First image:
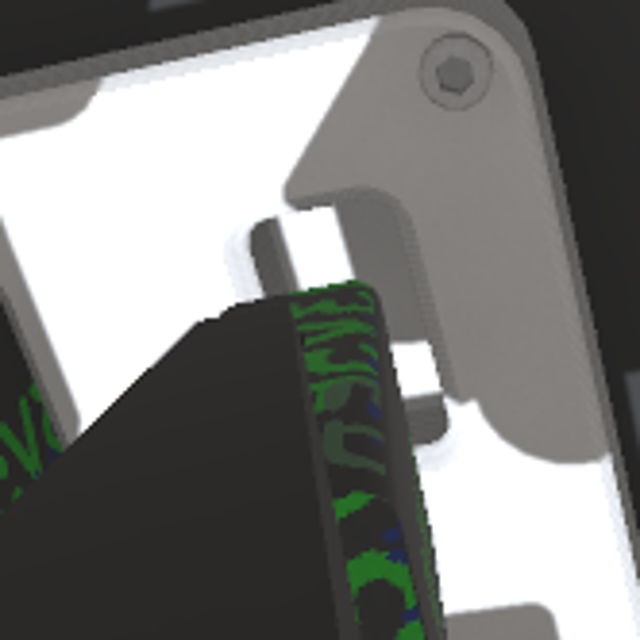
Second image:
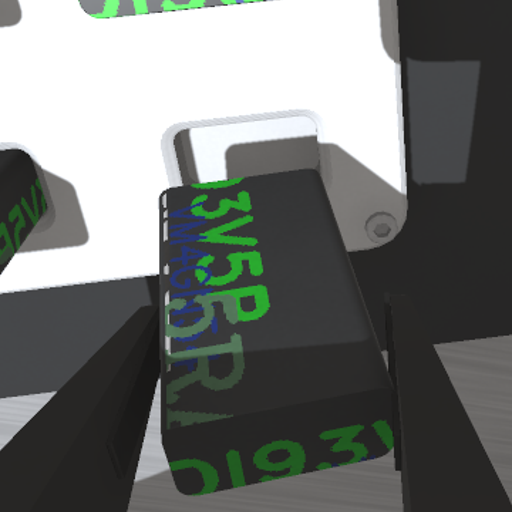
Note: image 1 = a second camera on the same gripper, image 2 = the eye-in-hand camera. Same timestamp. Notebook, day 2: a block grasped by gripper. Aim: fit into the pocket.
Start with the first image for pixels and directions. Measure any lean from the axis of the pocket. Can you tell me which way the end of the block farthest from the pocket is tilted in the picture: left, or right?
Right
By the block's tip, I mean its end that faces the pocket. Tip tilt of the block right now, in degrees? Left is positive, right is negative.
+6°
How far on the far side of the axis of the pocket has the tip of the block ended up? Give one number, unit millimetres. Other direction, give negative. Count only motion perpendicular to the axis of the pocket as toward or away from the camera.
-0.7
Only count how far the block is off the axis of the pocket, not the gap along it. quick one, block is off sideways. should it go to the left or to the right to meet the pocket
to the left
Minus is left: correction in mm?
-1.1 mm
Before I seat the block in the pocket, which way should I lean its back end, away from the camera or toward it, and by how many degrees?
Away from the camera, by 12 degrees.
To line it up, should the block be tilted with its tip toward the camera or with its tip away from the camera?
Tilt it 12° with its tip toward the camera.
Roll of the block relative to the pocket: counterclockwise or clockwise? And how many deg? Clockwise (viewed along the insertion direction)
2 degrees clockwise
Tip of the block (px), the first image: [327, 437]
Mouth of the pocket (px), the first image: [347, 344]
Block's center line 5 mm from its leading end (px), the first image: [326, 459]
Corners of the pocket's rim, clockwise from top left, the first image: [235, 231], [384, 202], [452, 450], [313, 472]
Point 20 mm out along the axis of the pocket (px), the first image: [306, 453]
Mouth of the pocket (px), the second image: [248, 162]
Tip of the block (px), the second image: [244, 212]
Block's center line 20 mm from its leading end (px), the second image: [259, 298]
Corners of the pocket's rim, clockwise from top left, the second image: [169, 134], [315, 117], [323, 189], [184, 205]
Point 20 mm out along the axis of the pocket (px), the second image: [243, 211]
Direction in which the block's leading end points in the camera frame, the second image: [-0.21, -0.61, 0.77]
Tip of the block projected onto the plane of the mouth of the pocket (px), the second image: [249, 169]
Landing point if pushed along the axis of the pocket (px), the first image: [360, 342]
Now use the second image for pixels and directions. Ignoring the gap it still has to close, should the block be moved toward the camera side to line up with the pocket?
Yes
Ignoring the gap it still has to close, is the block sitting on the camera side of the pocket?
No
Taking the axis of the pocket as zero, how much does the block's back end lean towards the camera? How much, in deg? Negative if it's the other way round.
-10
